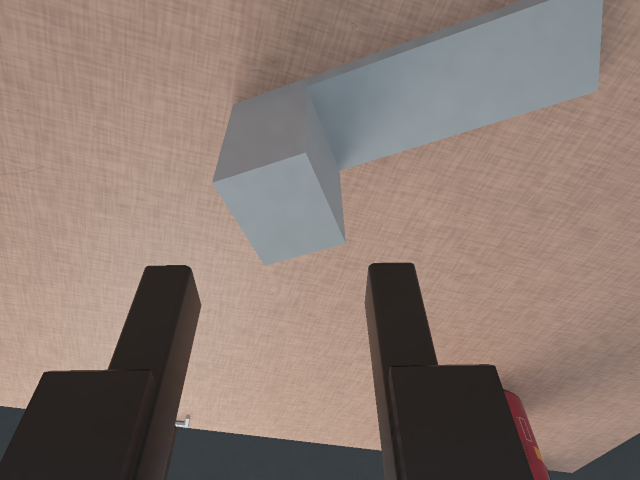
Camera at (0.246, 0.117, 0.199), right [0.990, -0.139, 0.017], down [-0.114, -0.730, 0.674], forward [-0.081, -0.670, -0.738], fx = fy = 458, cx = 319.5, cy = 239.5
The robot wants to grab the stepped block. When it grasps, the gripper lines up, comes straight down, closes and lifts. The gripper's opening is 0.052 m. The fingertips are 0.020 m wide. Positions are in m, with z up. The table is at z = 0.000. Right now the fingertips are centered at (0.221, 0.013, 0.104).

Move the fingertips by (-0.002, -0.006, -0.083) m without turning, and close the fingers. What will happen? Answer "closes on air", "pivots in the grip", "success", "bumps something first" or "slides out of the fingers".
success

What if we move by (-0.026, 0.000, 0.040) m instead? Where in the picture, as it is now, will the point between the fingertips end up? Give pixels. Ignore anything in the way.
(172, 415)

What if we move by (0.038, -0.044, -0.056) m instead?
(388, 249)

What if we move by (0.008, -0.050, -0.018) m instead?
(326, 331)

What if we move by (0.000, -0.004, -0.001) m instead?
(284, 289)
